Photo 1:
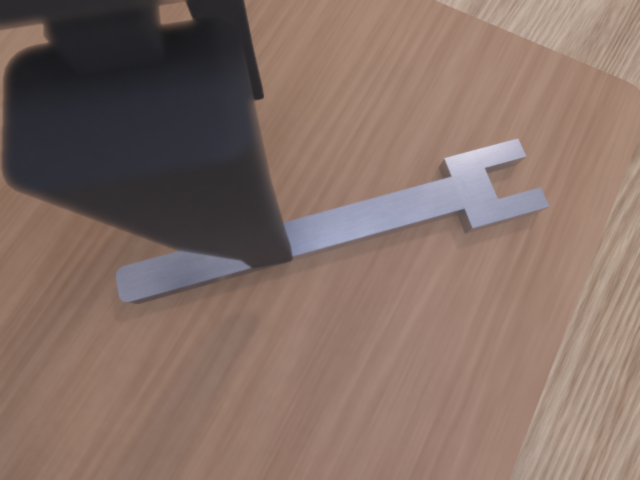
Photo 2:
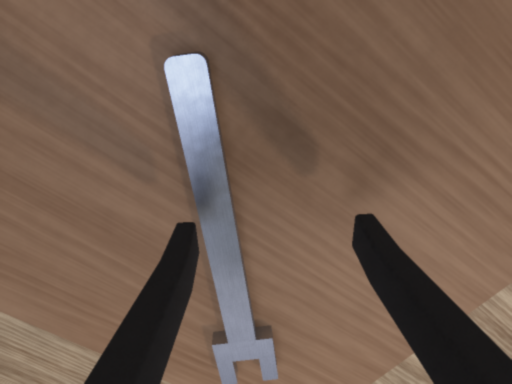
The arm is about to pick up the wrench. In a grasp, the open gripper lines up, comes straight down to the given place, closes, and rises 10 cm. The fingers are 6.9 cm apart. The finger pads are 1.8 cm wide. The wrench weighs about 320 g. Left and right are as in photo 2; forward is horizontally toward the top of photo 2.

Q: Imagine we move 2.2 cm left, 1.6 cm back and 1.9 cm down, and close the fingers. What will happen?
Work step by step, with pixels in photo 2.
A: Open fingertips: [161, 244] and [296, 238]
Their height above the table: 1.3 cm
Way in: clear.
Between the pads: nothing. They close 0.3 cm short of it.
Answer: The fingers miss it, and close on air.
